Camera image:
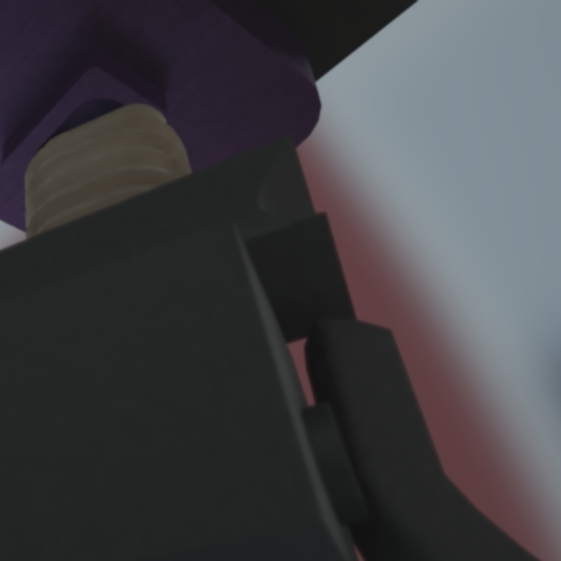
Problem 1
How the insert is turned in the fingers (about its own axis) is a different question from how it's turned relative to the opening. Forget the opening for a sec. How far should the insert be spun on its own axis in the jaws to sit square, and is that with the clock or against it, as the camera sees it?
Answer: 25 degrees with the clock

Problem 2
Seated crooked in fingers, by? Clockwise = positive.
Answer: -25°

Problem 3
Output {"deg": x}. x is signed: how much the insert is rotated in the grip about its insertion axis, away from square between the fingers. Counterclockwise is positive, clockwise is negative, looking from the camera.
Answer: {"deg": 25}

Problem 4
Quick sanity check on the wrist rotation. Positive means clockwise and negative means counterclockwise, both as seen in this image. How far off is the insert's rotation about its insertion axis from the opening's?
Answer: 27°

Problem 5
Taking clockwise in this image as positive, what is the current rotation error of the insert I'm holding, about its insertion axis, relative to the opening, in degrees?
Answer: +27°

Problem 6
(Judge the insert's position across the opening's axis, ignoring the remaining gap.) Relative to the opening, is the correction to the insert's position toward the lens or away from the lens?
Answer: Away from the lens

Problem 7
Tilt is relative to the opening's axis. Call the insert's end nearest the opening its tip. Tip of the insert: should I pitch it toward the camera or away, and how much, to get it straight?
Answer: Toward, 5°

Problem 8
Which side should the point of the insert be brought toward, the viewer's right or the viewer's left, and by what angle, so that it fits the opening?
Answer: The viewer's right, 4°

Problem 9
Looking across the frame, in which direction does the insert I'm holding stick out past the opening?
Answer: To the right.
